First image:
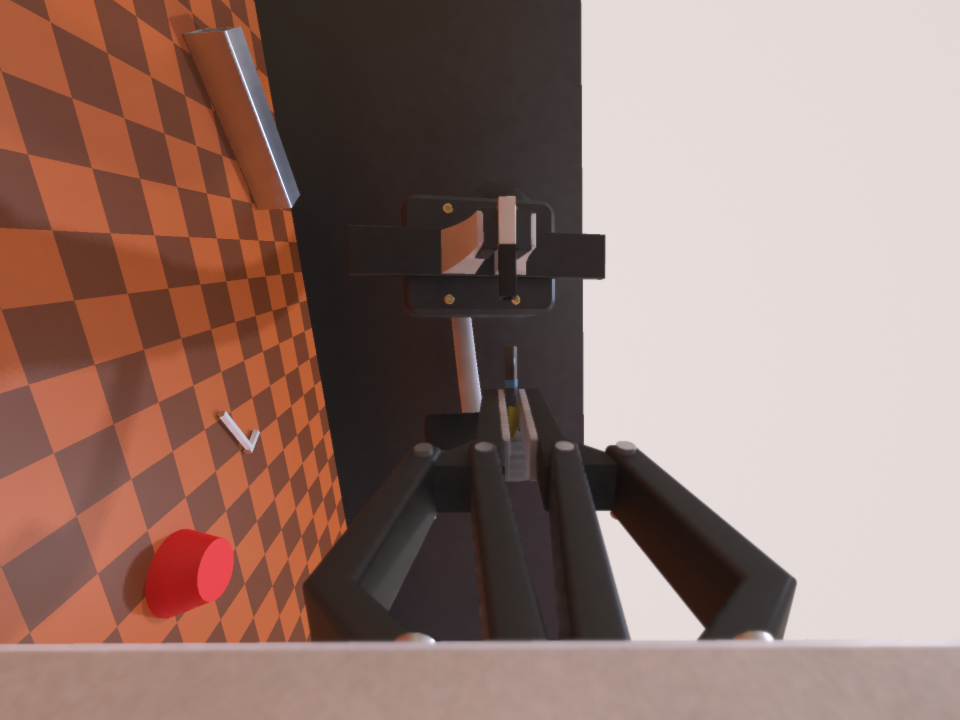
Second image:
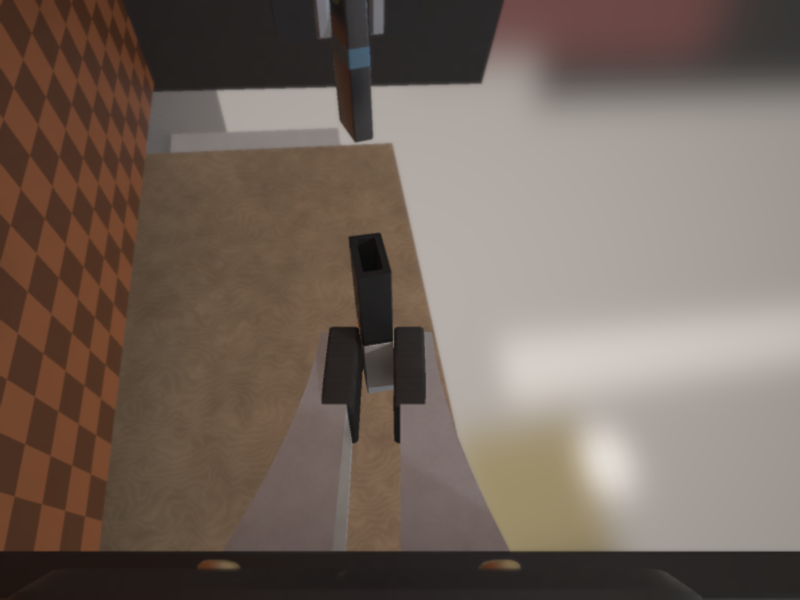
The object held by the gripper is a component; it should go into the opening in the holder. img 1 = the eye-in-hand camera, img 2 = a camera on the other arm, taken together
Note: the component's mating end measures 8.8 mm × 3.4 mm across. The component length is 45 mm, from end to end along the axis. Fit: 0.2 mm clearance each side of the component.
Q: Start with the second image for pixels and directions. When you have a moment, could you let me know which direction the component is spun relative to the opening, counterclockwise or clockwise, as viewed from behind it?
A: Counterclockwise

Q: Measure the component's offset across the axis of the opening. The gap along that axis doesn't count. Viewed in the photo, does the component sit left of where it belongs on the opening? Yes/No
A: Yes

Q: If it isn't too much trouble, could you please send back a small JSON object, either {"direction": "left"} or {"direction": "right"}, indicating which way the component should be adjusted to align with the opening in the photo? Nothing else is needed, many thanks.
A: {"direction": "right"}

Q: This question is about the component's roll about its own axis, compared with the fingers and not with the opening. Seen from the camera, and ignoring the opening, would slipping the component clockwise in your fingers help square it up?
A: Yes

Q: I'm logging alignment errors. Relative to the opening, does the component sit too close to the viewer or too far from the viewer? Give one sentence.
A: It sits too far from the viewer.

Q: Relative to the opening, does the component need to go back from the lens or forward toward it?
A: Forward toward the lens, 10.8 mm.
